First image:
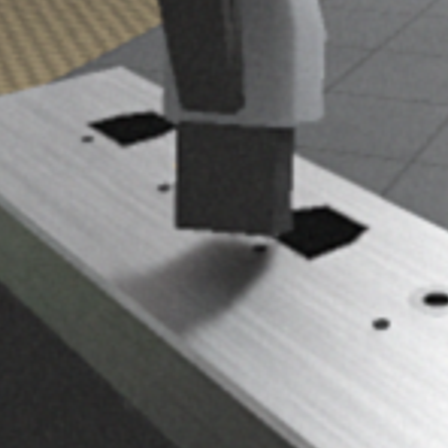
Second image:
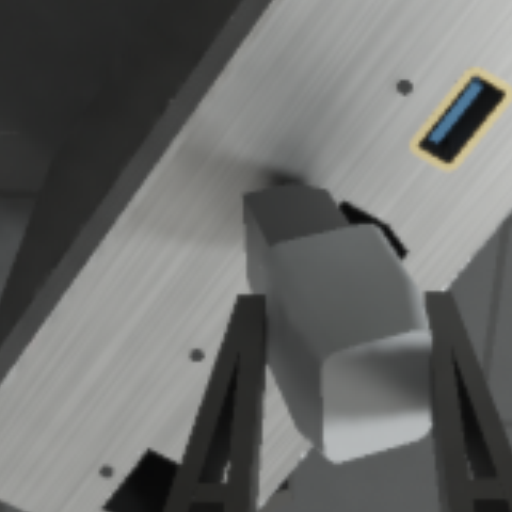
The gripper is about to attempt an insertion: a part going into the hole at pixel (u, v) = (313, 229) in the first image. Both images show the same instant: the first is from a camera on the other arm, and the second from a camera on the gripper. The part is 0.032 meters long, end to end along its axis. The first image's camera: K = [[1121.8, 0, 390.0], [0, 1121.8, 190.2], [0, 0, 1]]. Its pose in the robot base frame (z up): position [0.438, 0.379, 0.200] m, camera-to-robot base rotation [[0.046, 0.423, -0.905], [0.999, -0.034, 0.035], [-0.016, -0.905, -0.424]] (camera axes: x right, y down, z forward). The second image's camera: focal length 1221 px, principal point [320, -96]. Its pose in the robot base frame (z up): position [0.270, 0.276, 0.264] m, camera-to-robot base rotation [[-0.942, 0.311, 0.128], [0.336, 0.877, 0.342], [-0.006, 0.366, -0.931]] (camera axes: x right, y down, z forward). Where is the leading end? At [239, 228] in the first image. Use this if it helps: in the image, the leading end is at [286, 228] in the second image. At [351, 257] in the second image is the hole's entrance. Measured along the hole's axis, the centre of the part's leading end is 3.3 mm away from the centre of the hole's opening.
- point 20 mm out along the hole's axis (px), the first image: [306, 90]
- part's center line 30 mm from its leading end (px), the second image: [372, 385]
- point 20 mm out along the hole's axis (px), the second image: [354, 366]
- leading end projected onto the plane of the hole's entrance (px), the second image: [287, 213]
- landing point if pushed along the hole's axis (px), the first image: [241, 250]

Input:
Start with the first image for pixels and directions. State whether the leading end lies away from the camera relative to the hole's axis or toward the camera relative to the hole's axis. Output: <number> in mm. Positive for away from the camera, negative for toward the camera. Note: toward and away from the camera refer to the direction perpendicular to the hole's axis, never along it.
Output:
-5

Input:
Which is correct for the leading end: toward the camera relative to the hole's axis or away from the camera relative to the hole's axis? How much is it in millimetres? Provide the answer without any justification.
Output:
toward, 5 mm

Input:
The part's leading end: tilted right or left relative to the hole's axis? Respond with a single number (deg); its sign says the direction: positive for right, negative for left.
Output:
-6

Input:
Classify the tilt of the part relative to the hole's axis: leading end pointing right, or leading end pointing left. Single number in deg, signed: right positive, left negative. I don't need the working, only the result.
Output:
-6

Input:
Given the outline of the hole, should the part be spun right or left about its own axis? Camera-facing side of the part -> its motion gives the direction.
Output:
left

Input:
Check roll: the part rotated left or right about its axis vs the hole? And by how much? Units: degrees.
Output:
right, 34°

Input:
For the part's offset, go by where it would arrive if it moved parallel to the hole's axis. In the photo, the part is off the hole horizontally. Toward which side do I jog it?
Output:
The right side

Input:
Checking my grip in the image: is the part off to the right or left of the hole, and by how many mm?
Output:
Left, 10 mm

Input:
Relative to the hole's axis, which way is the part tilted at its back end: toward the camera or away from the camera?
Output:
away

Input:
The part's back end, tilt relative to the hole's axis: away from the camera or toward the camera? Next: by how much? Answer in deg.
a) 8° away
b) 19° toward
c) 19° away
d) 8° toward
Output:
c
